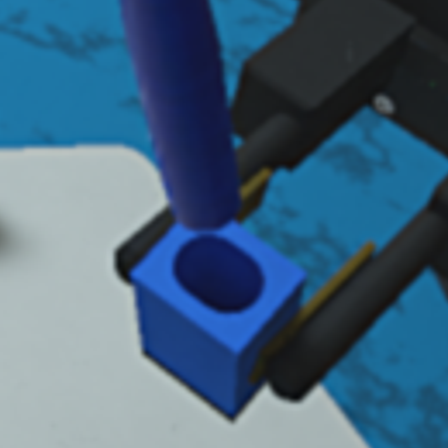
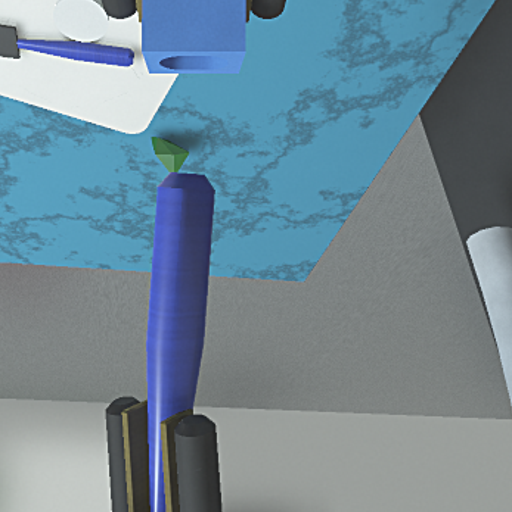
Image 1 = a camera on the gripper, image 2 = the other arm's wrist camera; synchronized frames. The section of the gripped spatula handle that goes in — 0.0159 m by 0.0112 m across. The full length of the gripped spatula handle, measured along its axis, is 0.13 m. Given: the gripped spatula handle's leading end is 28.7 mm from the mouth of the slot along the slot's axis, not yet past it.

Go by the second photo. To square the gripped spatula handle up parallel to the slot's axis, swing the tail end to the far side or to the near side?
near side
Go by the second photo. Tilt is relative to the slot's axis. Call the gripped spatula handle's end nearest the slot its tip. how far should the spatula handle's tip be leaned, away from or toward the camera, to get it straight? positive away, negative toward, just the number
+3°
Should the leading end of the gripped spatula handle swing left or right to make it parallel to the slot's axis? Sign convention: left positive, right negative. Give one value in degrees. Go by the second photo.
4
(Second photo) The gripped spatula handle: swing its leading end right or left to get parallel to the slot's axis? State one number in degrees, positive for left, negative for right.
4
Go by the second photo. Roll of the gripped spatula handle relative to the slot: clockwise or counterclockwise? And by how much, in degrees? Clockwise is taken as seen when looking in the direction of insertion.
clockwise, 31°
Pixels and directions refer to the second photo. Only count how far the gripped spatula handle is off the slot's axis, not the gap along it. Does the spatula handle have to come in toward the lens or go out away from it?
in
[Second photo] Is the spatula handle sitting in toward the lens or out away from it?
out
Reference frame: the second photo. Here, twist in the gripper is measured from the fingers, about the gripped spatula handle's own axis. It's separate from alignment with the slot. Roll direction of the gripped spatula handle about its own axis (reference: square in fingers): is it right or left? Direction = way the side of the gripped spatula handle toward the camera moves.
left
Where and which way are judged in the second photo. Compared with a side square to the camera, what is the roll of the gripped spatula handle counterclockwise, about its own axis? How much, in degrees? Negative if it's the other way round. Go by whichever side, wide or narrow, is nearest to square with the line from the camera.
-30
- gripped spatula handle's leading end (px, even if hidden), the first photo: [203, 202]
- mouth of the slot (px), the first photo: [218, 273]
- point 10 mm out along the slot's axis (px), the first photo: [219, 249]
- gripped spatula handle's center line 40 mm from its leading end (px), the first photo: [175, 55]
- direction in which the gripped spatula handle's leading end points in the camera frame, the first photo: [0.14, 0.37, 0.92]
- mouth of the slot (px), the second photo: [193, 63]
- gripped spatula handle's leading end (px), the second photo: [187, 173]
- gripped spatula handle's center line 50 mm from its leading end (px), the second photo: [174, 361]
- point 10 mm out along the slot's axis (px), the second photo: [193, 101]
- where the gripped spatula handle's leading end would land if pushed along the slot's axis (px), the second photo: [187, 65]
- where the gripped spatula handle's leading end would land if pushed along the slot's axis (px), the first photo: [203, 277]
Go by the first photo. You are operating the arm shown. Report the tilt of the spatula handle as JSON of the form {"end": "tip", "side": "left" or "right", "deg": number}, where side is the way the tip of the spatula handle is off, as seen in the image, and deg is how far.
{"end": "tip", "side": "right", "deg": 5}
